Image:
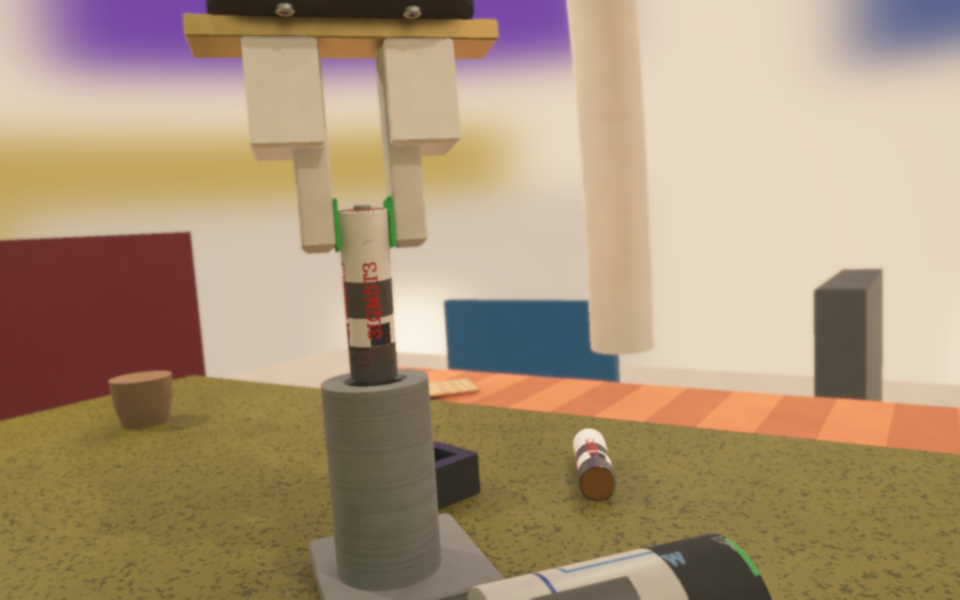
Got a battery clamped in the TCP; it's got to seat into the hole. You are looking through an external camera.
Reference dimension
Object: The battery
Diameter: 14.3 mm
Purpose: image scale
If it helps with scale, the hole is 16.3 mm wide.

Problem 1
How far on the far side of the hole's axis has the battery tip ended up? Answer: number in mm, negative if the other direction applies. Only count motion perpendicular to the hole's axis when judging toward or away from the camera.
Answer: +0.9
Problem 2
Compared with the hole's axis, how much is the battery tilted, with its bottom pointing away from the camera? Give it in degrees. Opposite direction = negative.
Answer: +6
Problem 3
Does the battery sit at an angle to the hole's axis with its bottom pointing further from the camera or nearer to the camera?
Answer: further
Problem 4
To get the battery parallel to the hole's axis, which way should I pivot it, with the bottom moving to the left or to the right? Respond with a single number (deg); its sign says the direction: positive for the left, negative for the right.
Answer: 0
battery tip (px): (374, 376)
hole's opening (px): (375, 379)
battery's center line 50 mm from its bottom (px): (362, 209)
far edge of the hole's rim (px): (374, 374)
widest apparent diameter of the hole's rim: 55 px
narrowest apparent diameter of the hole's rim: 11 px
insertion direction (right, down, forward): [0.06, 0.99, 0.11]
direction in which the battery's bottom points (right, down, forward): [0.04, 0.98, 0.21]
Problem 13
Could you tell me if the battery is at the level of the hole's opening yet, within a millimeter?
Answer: yes
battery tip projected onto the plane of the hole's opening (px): (374, 378)
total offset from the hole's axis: 1.0 mm
